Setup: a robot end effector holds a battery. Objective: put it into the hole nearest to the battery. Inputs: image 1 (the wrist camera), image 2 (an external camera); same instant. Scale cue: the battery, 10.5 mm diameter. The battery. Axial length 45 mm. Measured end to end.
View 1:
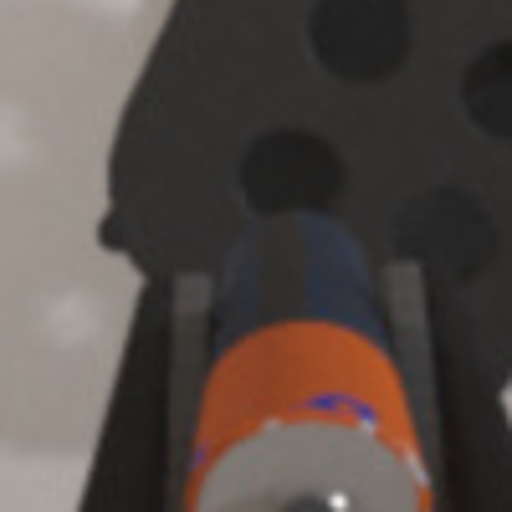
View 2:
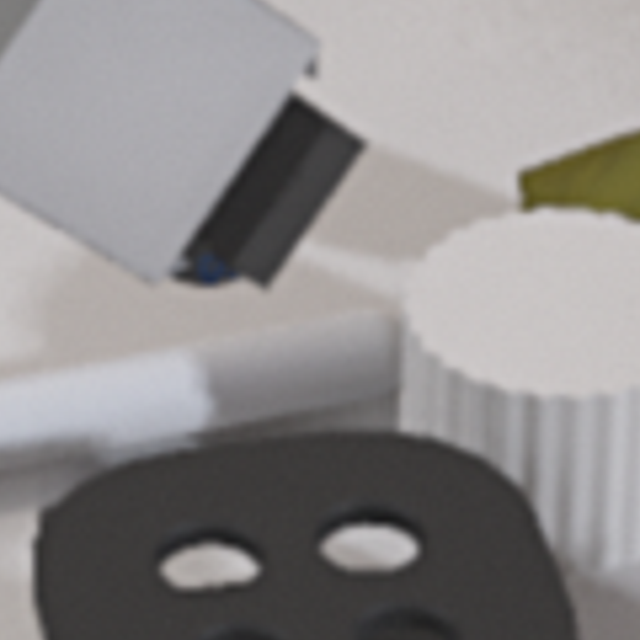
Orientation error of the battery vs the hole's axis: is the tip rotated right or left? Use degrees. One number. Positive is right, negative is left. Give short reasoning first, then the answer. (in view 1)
Tip at [296, 273]
30 mm back along its center line: [303, 407]
If it were straight, that would be at [302, 407]
The difference has a component of 0.1 px right
At about 18.91 px/mm, that's 0.1 / 18.91 = 0.0 mm
Its rear end leans asin(0.0 / 30) = 0° that way
Final answer: 0

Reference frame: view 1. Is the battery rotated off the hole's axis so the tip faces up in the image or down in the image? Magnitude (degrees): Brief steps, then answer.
Tip at [296, 273]
30 mm back along its center line: [303, 407]
If it were straight, that would be at [302, 407]
The difference has a component of 0.9 px down in the image
At about 16.01 px/mm, that's 0.9 / 16.01 = 0.1 mm
Its rear end leans asin(0.1 / 30) = 0° that way
Final answer: 0°

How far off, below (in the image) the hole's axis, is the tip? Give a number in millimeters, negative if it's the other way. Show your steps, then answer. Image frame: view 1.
Tip at [296, 273], hole at [291, 179]
Gap along the axis ≈ 40.4 mm
Pushed straight in, it lands at [291, 179]
Its miss has a component of 0.1 px down in the image
Scale that way ≈ 8.72 px/mm
Offset = 0.1 / 8.72 = 0.0 mm
Final answer: 0.0
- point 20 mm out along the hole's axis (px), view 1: [293, 218]
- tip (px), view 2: [207, 260]
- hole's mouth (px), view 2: [209, 554]
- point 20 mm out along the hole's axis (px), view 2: [208, 412]
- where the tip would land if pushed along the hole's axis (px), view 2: [209, 555]

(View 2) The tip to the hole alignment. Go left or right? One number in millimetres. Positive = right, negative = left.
0.0
